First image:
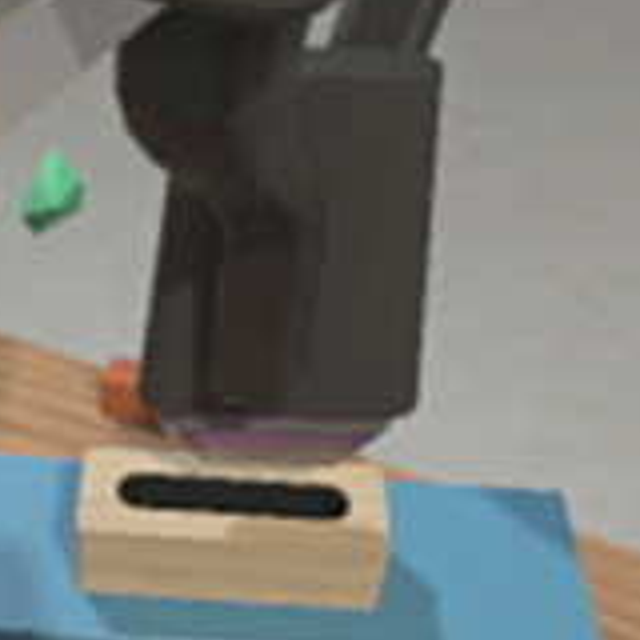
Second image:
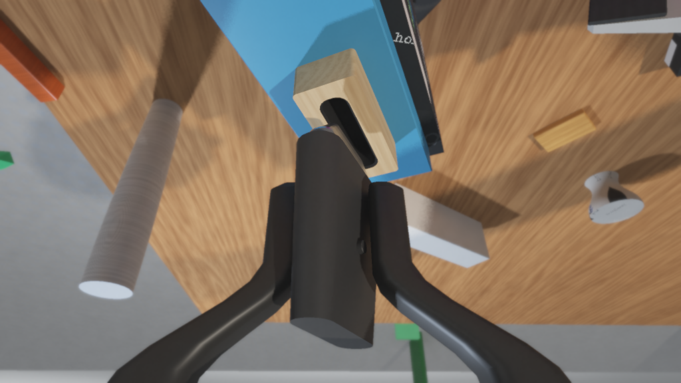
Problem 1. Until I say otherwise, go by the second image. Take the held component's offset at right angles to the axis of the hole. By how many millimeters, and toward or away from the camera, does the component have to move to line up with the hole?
3.2 mm away from the camera.
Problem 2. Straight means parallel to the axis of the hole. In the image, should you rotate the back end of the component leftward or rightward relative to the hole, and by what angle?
Rightward, 3°
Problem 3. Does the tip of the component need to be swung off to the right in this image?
No.
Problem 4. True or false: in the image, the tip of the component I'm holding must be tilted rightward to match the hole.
False
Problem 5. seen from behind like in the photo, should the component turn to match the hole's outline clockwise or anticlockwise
clockwise
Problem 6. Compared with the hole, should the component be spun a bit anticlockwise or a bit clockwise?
clockwise
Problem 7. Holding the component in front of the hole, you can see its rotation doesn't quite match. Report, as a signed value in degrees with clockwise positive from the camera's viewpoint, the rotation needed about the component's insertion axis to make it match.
+3 degrees
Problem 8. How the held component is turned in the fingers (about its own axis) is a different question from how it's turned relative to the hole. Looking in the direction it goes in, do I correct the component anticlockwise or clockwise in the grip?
clockwise
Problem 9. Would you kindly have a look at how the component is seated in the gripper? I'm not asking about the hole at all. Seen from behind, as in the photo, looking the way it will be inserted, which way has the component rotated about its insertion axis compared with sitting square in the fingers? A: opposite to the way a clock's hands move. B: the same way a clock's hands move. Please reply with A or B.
A
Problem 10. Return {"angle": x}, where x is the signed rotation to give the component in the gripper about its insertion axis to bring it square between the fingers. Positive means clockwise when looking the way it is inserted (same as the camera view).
{"angle": 25}
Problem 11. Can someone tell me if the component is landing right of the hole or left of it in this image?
It's landing left of it.
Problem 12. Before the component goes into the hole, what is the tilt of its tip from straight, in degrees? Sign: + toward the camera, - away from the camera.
+2°
